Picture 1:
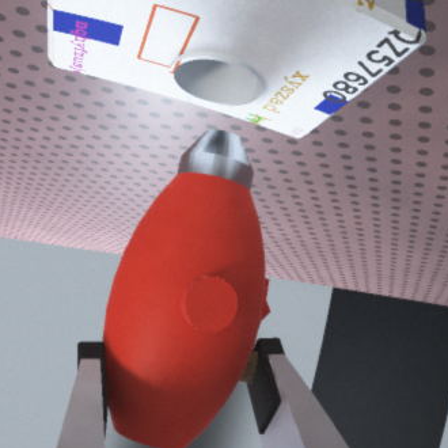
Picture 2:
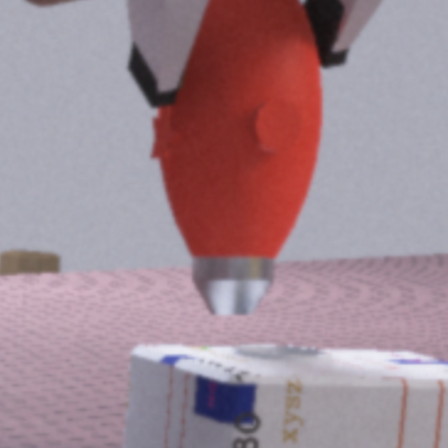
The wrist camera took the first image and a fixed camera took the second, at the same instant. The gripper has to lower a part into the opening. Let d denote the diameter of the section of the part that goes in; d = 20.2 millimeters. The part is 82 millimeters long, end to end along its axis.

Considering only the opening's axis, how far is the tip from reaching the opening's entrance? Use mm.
7 mm
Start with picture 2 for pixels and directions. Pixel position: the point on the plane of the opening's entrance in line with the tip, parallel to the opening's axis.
(228, 342)
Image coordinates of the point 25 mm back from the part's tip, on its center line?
(235, 213)
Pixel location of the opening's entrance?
(283, 350)
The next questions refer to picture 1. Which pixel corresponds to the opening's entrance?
(215, 82)
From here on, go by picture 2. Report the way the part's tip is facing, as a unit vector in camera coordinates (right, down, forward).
[-0.02, 0.99, 0.13]
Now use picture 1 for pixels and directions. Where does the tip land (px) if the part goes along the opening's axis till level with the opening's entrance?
(226, 114)
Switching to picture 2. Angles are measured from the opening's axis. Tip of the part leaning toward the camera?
Yes
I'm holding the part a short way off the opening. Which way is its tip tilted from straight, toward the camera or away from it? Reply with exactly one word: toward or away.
toward
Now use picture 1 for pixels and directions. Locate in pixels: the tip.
(222, 136)
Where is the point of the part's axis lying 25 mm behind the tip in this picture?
(204, 224)
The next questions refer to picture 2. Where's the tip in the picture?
(231, 315)
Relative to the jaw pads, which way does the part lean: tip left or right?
left
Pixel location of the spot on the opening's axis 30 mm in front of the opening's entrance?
(295, 226)
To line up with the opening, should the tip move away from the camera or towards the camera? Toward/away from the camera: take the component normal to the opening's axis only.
towards
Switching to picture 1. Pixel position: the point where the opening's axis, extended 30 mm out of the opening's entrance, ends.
(193, 194)
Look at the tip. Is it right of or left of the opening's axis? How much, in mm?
4 mm right
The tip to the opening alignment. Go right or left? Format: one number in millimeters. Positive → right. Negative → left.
-4
